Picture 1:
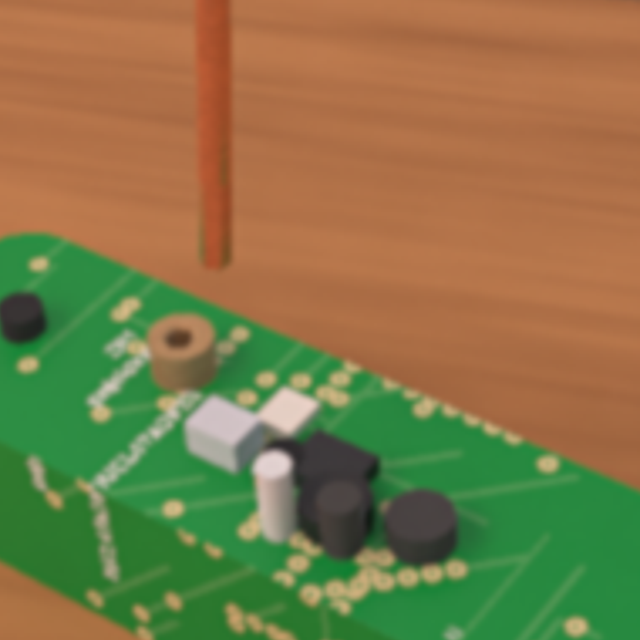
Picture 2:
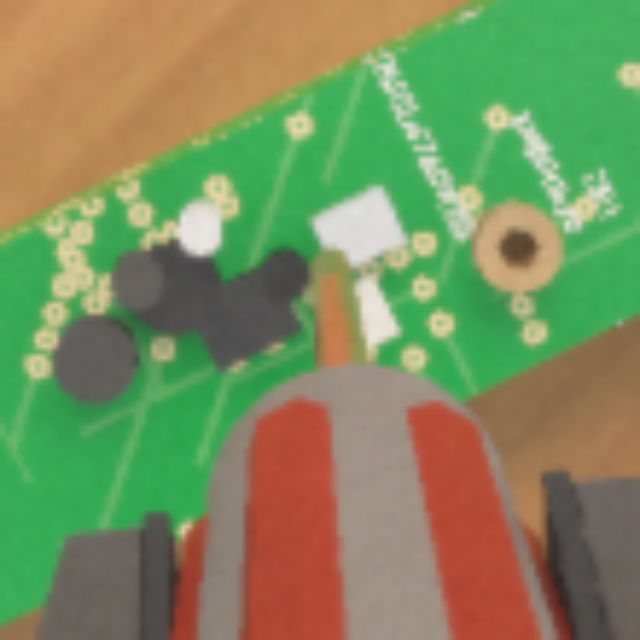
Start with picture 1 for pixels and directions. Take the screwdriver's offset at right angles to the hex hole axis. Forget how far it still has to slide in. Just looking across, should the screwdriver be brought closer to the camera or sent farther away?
farther away
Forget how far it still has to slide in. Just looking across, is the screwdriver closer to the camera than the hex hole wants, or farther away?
closer
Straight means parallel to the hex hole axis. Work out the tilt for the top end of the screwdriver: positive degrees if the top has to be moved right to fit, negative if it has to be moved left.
-5°
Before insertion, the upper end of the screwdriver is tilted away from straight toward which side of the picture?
Right
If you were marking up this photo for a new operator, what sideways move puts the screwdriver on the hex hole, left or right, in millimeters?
Left, 4.5 mm
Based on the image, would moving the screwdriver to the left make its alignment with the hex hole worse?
No
